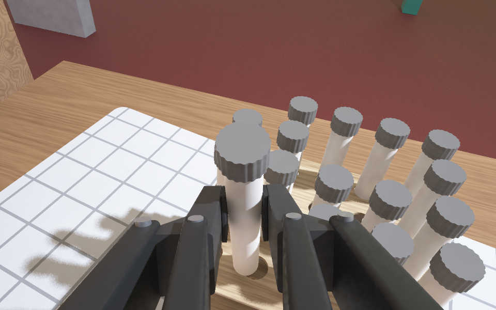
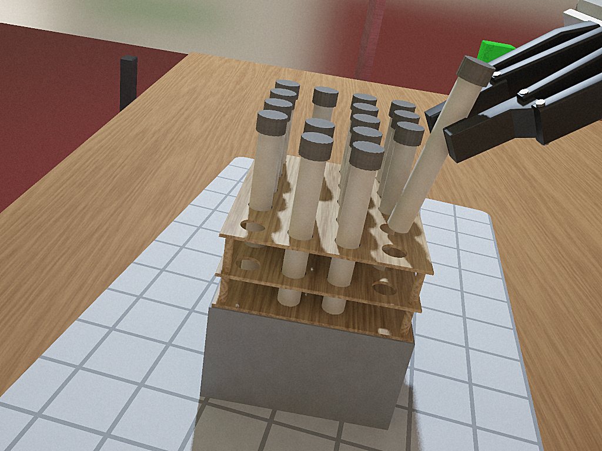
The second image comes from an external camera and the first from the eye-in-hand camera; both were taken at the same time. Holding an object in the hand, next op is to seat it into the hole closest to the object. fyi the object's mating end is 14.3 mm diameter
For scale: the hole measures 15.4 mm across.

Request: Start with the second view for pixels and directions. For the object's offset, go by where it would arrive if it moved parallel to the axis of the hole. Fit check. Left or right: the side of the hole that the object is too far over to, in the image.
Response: Right

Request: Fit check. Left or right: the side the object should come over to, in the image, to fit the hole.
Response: Left

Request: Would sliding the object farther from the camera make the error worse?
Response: No

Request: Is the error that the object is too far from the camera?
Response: No

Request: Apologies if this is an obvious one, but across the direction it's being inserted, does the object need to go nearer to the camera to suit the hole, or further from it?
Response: further

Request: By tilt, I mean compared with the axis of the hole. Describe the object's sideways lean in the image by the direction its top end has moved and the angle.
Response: Right, 11°

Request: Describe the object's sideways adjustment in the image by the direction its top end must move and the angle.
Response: Left, 11°
